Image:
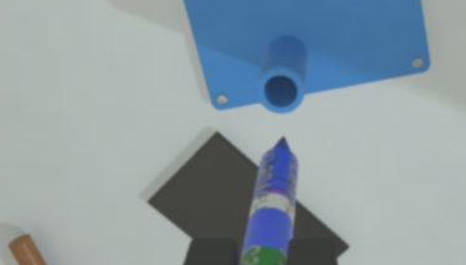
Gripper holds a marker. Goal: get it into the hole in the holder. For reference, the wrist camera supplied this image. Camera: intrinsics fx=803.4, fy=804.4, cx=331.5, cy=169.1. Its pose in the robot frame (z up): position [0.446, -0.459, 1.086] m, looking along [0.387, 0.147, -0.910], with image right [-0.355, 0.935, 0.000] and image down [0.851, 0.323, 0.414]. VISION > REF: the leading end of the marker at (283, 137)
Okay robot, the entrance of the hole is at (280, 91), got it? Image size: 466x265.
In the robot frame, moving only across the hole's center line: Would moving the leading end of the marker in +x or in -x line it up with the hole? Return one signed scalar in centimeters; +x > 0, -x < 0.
-0.1
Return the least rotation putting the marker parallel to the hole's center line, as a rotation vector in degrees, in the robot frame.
[0, 0, 0]
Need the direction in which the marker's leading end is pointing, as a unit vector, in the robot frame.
[0.00, 0.00, -1.00]
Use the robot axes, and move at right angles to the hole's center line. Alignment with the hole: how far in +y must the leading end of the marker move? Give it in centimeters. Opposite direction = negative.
-0.4
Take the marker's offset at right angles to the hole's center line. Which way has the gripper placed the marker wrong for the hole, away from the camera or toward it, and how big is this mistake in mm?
Away from the camera, 2 mm.
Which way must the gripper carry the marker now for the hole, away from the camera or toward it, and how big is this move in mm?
Toward the camera, 2 mm.
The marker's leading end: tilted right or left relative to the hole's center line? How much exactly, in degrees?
0°
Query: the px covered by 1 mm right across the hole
2.7
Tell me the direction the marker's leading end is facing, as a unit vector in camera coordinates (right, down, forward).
[0.00, -0.41, 0.91]
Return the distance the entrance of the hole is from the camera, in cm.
30.2 cm
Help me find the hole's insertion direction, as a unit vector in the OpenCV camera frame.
[0.00, -0.41, 0.91]
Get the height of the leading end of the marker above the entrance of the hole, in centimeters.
3.9 cm
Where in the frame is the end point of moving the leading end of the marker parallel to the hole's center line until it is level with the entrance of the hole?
(289, 98)
